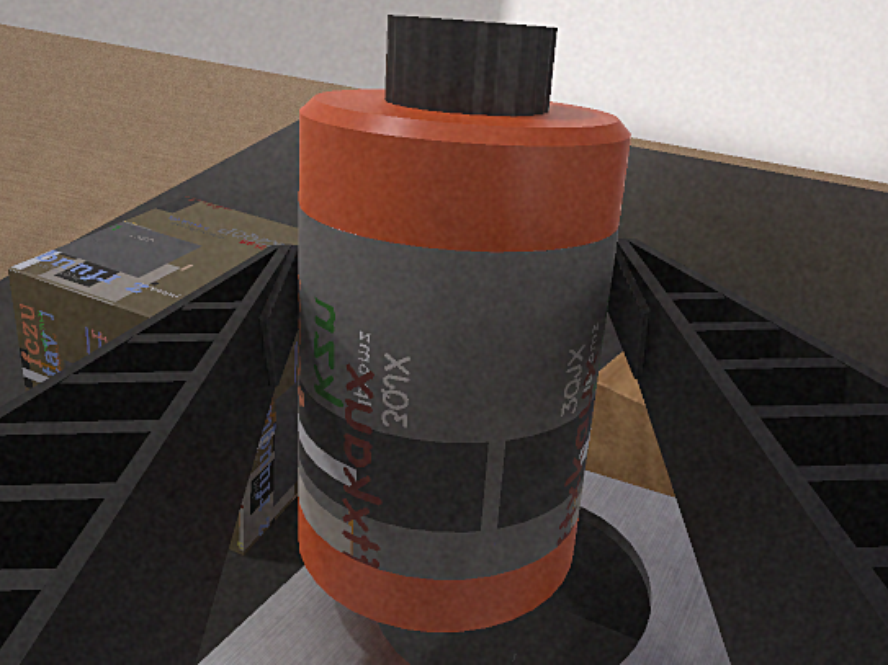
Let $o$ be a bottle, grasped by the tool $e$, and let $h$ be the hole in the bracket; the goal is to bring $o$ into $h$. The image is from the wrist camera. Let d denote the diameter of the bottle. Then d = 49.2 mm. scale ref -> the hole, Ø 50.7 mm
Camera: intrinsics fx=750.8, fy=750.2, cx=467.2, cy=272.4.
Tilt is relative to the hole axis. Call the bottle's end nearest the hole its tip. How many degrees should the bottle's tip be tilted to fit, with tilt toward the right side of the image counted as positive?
5.0°
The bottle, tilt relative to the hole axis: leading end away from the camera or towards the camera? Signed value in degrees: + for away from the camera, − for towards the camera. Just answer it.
-2.5
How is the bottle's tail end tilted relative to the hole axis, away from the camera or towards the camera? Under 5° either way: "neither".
neither
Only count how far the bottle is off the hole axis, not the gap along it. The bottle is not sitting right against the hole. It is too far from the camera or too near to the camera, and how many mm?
Too far from the camera, by 2 mm.
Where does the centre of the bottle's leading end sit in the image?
(436, 537)
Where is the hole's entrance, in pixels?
(510, 577)
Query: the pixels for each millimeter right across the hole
5.5
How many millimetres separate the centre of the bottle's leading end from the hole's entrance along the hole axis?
8 mm
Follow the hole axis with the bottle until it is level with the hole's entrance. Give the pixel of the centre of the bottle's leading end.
(437, 570)
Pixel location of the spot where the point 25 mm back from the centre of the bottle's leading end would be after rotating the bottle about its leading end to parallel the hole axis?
(432, 418)
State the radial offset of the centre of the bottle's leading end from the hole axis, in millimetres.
13
